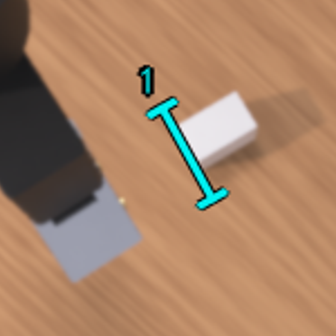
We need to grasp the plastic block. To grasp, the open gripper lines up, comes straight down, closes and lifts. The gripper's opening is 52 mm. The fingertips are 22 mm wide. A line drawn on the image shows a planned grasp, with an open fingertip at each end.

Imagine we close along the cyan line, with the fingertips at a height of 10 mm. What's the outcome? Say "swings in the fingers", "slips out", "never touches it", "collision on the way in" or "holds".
holds
